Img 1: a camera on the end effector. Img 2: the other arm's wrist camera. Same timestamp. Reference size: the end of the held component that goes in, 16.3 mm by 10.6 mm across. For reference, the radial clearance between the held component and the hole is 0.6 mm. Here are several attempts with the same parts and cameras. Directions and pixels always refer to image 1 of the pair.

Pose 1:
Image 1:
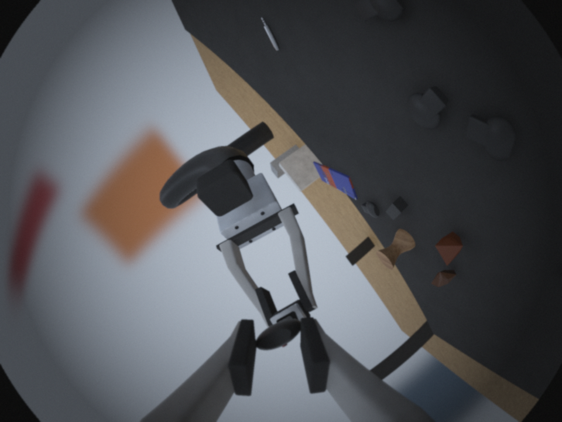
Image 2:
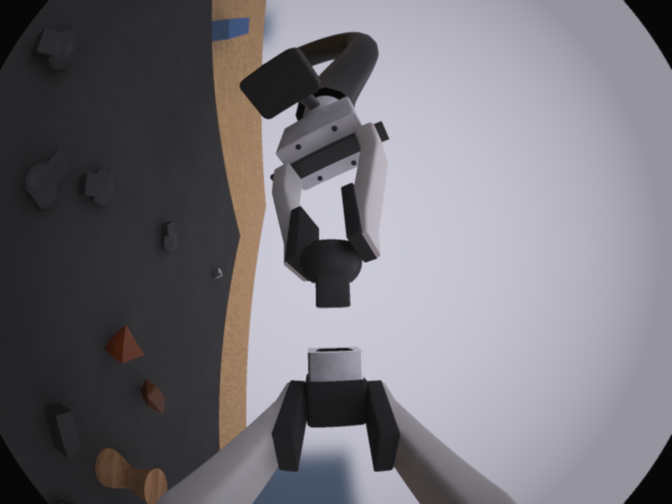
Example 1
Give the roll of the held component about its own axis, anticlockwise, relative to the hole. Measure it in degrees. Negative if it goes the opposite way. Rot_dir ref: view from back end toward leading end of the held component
0
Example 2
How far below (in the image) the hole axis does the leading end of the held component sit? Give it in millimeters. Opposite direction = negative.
-0.3
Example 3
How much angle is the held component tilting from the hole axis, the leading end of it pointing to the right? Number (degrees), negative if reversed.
0
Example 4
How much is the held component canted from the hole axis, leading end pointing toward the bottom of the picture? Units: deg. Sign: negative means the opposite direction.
0
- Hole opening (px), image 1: (288, 321)
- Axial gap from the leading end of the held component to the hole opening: 20.6 mm

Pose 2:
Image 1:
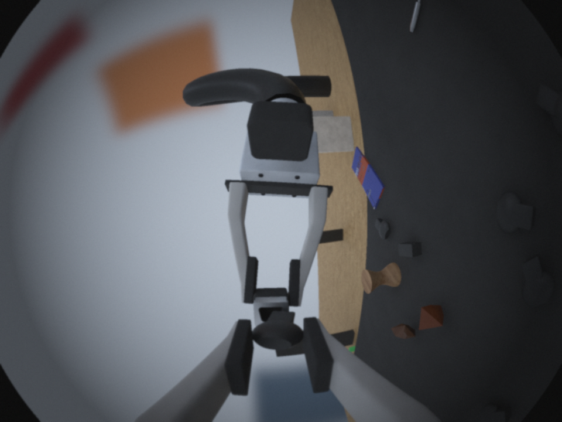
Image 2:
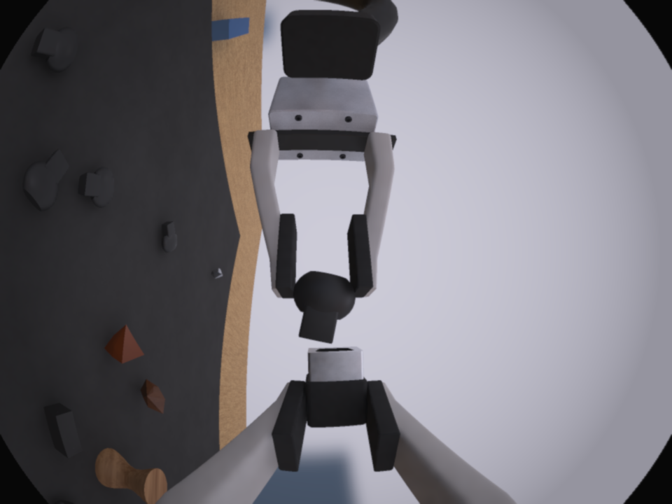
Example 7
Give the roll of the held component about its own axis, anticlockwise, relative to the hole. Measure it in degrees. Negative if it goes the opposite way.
+1
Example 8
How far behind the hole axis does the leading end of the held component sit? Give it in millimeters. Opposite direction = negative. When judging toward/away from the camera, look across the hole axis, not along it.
+0.7
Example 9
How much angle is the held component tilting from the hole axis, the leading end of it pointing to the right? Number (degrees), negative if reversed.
+13
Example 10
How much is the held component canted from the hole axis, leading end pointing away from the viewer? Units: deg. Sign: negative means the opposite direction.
-4
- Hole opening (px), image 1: (271, 314)
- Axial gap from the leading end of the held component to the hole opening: 4.7 mm

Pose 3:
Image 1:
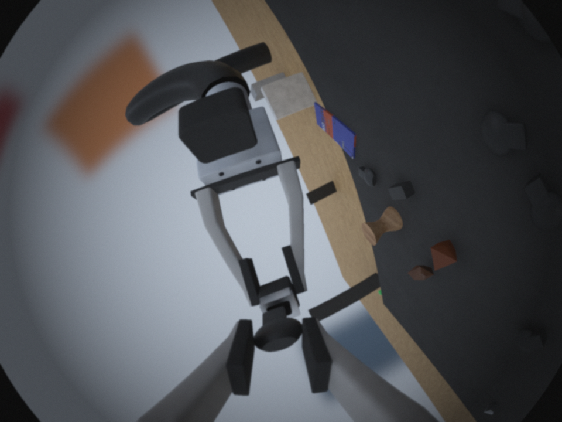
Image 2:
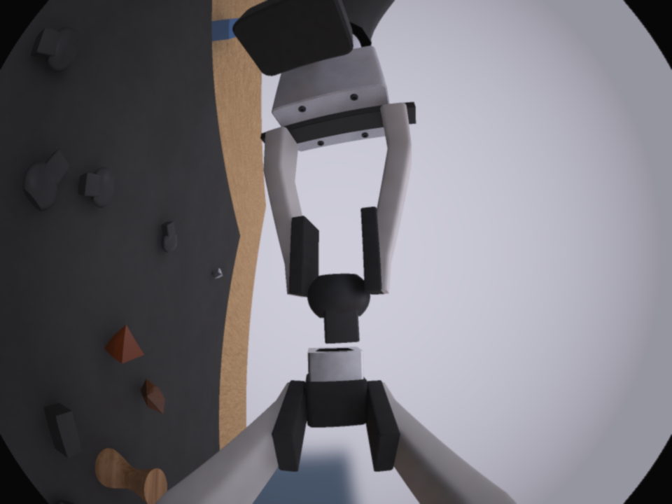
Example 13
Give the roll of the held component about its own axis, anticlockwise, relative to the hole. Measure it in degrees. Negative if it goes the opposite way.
-1
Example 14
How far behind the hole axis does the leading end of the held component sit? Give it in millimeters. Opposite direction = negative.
+1.2
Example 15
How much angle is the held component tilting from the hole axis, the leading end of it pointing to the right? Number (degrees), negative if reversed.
-2
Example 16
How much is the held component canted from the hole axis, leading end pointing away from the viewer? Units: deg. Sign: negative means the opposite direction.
-2
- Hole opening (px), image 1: (280, 310)
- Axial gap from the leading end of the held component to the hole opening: 3.5 mm

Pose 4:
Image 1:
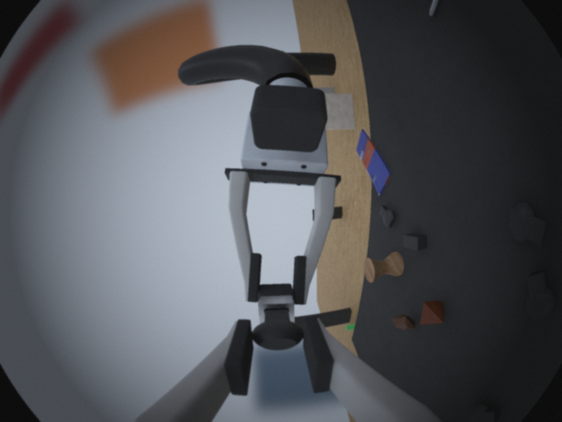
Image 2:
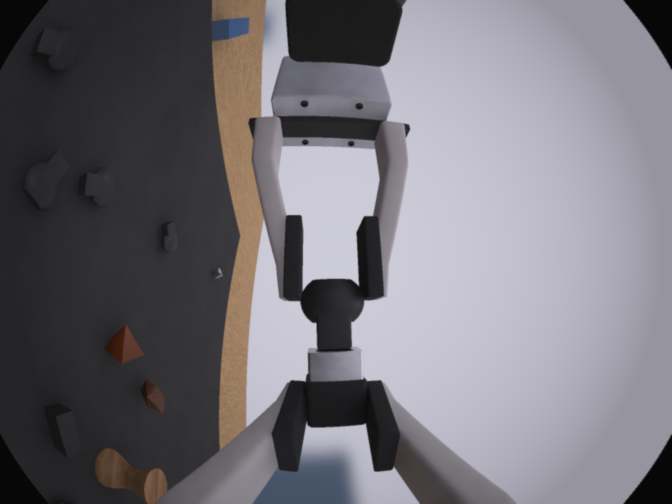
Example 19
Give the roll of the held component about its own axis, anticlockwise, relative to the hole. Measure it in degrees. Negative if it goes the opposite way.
0
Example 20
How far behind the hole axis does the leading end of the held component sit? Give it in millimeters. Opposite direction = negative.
0.0
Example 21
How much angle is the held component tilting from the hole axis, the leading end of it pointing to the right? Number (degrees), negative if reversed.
0
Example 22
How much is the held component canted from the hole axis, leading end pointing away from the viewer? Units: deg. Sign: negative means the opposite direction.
0
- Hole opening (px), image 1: (276, 315)
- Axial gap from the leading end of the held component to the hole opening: 0.9 mm
